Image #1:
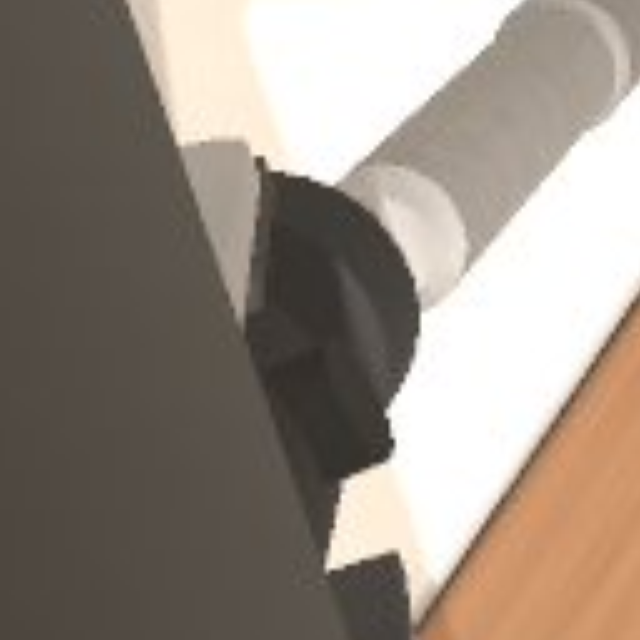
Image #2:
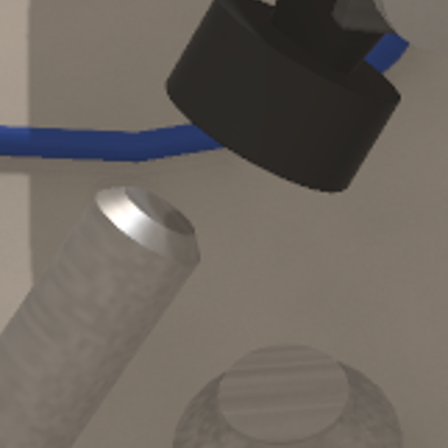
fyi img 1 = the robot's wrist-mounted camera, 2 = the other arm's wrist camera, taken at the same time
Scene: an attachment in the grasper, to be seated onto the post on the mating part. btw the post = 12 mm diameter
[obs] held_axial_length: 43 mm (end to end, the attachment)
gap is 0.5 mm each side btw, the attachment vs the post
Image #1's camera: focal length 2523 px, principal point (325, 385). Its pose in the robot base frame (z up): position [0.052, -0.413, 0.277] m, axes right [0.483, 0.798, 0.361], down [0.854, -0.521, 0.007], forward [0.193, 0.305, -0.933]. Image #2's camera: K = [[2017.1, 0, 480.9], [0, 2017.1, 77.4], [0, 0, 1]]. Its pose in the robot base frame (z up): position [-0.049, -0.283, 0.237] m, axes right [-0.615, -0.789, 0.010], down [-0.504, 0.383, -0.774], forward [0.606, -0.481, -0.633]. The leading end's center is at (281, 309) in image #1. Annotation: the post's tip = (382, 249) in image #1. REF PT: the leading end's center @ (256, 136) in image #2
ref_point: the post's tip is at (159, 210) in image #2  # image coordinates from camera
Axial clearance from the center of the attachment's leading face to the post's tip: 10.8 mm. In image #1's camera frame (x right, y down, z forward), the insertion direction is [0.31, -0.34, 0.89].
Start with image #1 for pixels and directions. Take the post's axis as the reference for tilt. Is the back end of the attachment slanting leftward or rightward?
It slants rightward.
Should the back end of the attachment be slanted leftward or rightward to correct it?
It should be slanted leftward.
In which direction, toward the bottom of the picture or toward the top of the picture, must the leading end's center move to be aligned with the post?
Up
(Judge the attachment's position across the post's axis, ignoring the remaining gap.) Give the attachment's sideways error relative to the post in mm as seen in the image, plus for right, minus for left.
-4.3 mm
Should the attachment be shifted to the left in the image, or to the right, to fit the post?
It should be shifted to the right.
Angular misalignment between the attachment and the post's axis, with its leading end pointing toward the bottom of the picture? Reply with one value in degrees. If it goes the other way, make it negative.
-0.2
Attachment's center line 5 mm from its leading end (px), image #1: (262, 333)
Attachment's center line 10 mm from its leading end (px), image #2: (307, 49)
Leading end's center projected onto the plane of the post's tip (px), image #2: (195, 224)
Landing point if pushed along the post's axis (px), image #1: (327, 263)
